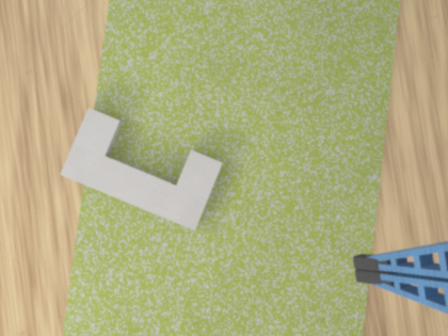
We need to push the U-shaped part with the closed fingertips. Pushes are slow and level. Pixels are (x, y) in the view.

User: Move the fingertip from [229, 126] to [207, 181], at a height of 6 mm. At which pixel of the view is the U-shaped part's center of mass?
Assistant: [139, 174]

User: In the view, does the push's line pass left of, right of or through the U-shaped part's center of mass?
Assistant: Right of it

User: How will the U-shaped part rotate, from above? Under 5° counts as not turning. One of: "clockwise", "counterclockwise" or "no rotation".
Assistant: clockwise
